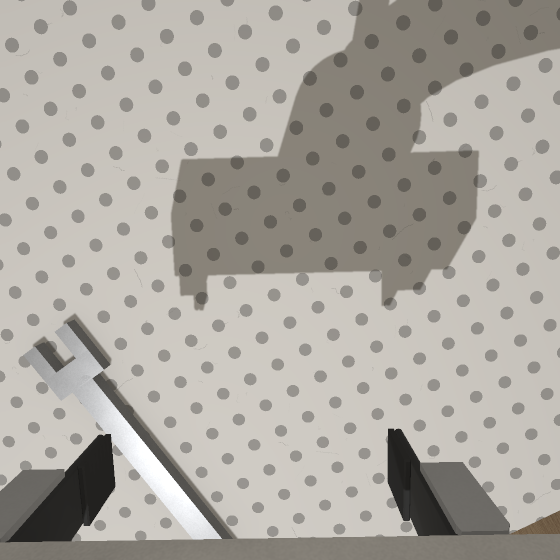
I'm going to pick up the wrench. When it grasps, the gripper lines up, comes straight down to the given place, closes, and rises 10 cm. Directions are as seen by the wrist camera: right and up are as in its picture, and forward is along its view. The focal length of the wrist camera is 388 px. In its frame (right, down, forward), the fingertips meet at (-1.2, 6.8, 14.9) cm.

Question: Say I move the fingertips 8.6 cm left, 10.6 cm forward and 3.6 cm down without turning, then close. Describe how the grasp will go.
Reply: It's held firmly, and lifts cleanly.

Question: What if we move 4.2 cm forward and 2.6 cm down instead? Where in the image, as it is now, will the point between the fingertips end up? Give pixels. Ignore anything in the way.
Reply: (256, 472)

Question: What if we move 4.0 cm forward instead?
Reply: (256, 419)

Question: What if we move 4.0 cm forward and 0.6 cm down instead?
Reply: (256, 432)

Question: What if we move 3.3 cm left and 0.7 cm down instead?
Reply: (162, 476)
